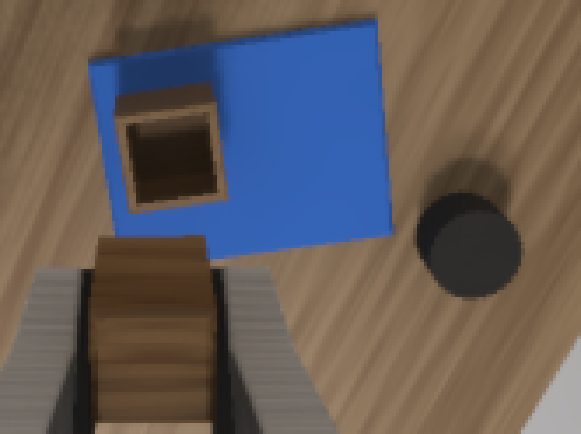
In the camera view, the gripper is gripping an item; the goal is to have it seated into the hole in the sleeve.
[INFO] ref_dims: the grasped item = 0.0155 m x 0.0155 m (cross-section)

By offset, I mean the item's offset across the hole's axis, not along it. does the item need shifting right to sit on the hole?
yes
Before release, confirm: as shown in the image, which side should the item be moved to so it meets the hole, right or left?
Right
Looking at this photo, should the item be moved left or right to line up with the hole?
It should be moved right.
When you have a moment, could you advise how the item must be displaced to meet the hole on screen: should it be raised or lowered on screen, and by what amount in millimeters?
Raised, 3.3 mm
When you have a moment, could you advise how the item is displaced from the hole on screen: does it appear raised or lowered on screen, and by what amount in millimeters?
Lowered, 3.3 mm
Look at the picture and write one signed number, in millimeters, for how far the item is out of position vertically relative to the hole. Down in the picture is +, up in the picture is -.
+3.3 mm
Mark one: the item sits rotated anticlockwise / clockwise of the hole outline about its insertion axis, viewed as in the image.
clockwise
